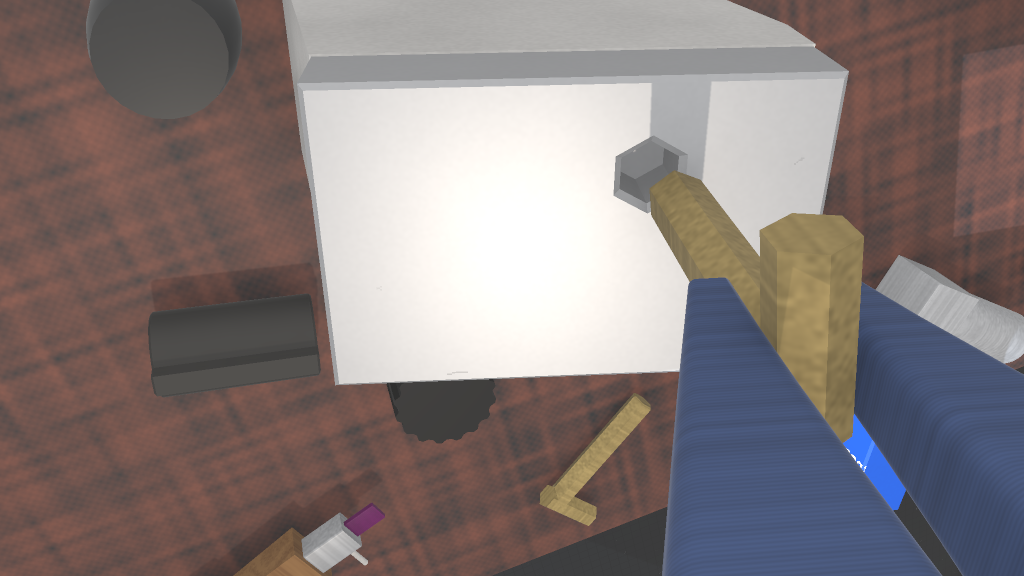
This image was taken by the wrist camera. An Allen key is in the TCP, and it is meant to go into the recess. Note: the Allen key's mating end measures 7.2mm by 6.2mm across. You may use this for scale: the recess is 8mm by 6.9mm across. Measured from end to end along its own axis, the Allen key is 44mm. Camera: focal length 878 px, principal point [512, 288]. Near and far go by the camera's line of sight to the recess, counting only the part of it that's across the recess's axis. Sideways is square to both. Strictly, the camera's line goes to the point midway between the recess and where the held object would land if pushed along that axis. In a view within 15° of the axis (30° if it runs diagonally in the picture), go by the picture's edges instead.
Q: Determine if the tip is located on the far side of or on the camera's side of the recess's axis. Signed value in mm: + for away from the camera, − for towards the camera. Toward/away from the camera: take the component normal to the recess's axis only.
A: +3.9
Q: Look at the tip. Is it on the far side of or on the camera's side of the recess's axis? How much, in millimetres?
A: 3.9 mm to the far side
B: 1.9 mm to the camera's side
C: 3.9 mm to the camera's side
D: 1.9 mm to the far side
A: A
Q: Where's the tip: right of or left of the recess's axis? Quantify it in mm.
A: Right, 1.3 mm
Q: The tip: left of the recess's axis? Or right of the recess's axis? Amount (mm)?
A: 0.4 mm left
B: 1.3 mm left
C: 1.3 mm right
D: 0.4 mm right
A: C
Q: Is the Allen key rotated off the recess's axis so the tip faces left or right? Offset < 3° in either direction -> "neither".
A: neither
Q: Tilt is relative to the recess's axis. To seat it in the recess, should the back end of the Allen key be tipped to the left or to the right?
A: left
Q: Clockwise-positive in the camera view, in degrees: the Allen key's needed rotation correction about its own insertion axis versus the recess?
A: 8°
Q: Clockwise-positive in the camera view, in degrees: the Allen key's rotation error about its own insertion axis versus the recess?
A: -8°
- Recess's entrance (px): [650, 175]
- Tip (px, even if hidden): [674, 196]
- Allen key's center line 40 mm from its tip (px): [802, 387]
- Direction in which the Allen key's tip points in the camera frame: [-0.09, -0.48, 0.87]
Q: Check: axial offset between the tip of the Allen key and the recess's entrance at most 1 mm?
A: Yes
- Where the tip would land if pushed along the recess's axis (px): [674, 195]
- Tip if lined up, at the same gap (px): [650, 176]
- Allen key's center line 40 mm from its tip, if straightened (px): [784, 393]
